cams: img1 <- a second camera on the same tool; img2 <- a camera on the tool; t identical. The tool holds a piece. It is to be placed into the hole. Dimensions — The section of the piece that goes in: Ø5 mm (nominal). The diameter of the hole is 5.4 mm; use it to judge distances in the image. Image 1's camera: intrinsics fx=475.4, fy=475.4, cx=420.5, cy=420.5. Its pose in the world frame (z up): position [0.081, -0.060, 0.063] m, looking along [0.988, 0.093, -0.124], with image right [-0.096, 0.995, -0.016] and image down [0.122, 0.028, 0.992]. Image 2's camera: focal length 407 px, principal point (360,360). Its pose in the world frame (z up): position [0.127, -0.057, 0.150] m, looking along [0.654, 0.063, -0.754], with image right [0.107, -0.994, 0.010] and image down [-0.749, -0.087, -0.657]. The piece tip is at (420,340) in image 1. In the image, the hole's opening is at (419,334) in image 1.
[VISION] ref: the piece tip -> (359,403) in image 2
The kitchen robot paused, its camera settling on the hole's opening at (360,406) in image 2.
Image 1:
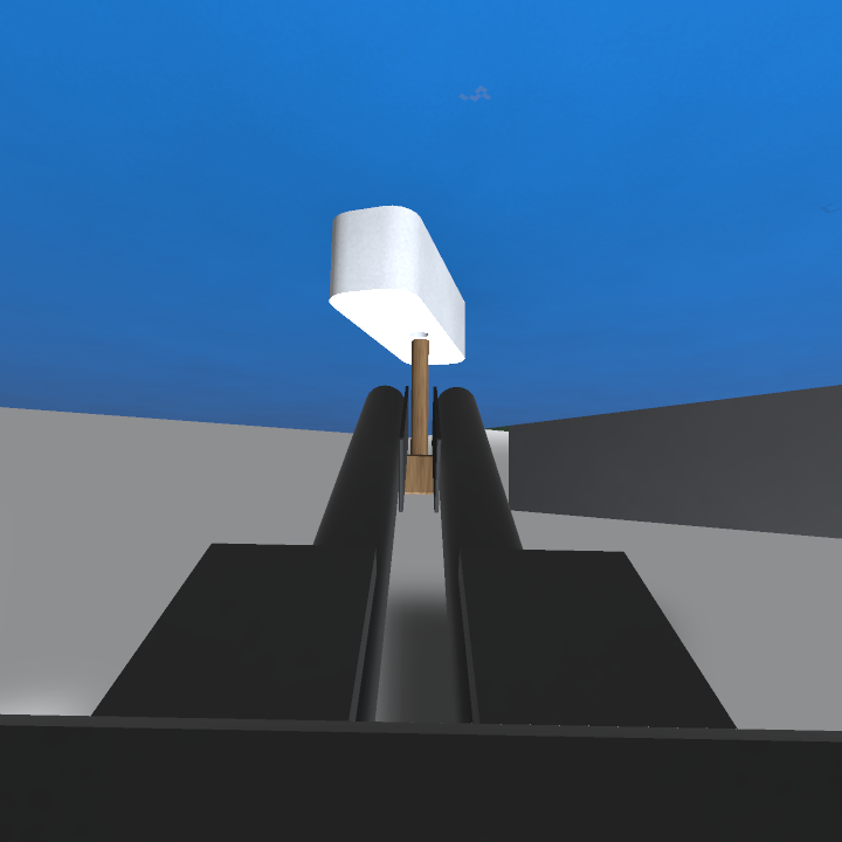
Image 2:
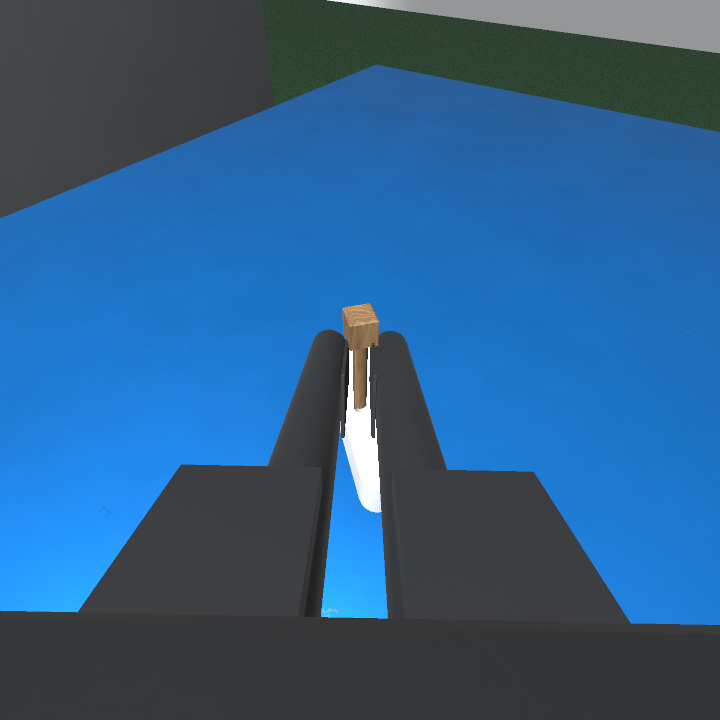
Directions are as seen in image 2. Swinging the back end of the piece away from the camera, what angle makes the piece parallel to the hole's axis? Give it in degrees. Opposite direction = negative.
-3
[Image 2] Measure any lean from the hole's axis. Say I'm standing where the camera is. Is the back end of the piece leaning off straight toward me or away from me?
Away
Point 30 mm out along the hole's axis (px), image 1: (417,436)
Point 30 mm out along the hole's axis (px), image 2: (361,354)
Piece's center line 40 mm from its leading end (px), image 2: (360,324)
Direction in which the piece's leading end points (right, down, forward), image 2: [0.00, 0.69, 0.72]
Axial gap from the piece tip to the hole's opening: 1.7 mm
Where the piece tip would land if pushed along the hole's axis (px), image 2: (359,406)
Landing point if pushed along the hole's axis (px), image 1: (420,335)
